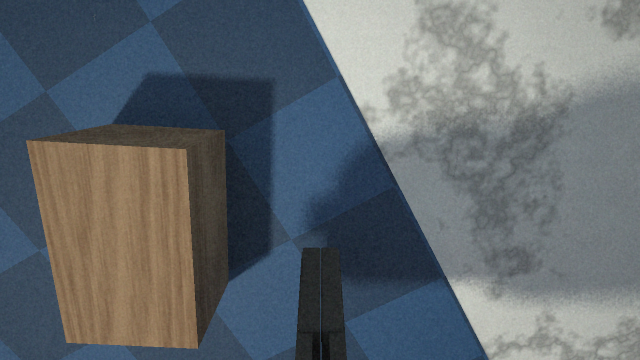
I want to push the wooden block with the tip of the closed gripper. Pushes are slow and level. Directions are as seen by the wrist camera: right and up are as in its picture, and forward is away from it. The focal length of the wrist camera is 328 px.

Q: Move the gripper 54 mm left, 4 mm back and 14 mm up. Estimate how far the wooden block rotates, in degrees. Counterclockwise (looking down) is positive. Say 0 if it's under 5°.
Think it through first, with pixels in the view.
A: The push goes from [320, 266] to [177, 232].
In the view, it goes mostly left.
The center of mass is at [151, 228]. Projected to the push's height, it's at [154, 225].
The push's line passes through the center of mass.
Pushing left, through the center of mass, slides it with almost no turn.
Answer: 0

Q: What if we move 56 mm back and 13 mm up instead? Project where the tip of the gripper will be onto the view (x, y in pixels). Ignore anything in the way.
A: [321, 275]
